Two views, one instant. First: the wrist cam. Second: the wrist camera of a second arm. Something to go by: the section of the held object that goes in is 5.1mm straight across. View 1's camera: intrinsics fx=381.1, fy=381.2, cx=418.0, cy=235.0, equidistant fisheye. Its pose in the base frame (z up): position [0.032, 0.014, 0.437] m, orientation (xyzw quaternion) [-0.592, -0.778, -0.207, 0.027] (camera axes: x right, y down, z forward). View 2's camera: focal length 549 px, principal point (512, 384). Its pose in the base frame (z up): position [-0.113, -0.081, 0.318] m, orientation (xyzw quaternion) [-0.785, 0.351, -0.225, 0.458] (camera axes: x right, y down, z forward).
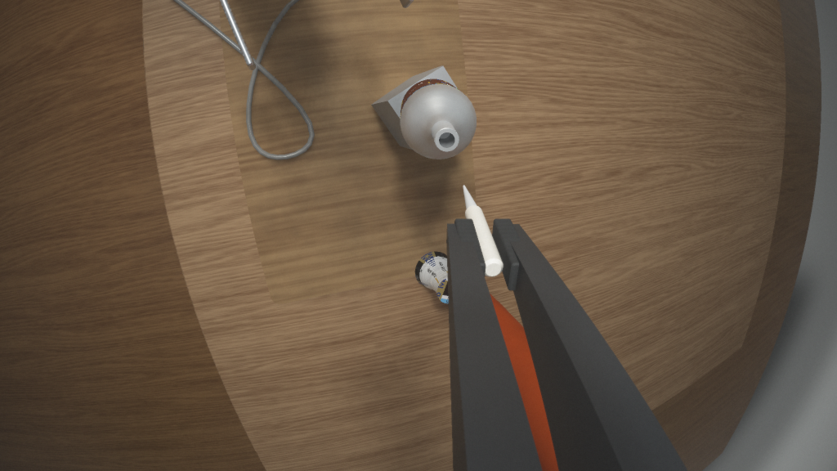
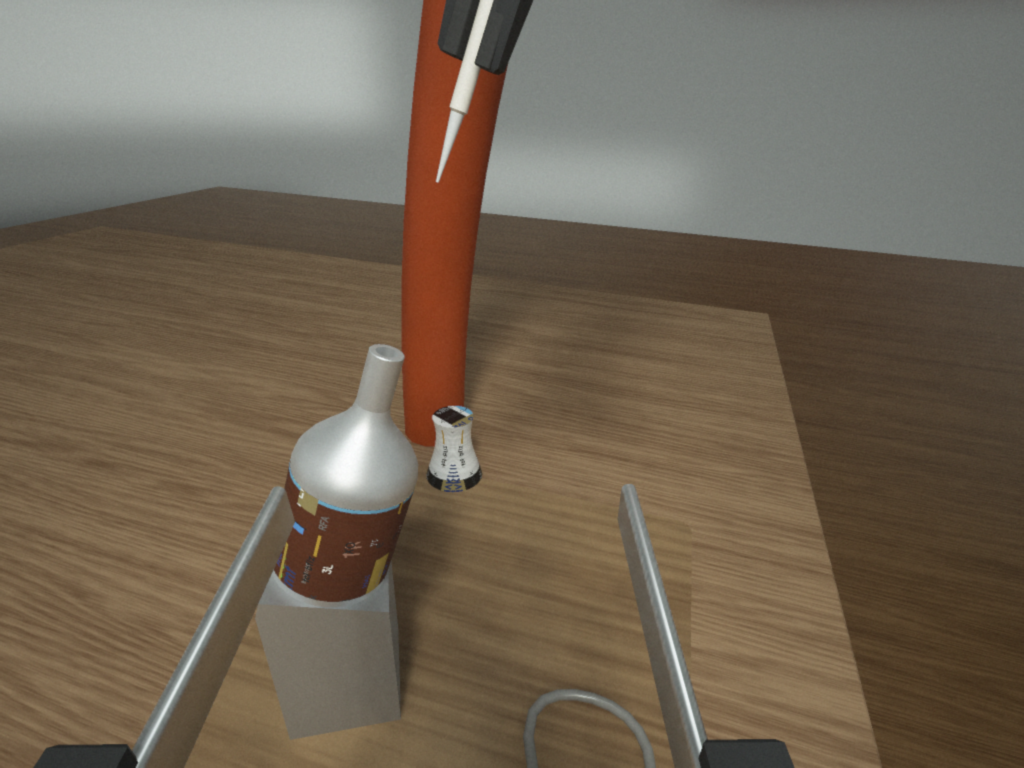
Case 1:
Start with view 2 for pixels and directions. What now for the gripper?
Tilt the held object's tail end 2 degrees closer to the camera, pivoting on its leading end. Shift the held object 3.1 mm closer to the camera. Then guide it straight in.
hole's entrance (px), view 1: (447, 140)
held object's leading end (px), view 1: (463, 186)
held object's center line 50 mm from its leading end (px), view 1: (484, 245)
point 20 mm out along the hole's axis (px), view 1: (450, 148)
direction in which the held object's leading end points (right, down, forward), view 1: [-0.03, -0.50, 0.86]
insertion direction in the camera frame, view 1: [-0.03, -0.46, 0.89]
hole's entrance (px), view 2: (387, 352)
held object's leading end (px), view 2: (437, 182)
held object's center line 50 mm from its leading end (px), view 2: (478, 41)
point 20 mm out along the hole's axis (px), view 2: (398, 310)
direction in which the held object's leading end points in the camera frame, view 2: [-0.34, 0.87, 0.36]
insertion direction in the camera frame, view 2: [-0.33, 0.86, 0.40]
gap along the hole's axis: 74.4 mm
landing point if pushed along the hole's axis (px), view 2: (391, 350)
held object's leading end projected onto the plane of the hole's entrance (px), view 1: (446, 145)
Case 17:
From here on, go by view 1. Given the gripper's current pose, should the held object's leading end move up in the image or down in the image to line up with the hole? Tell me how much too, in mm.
up, 3.5 mm
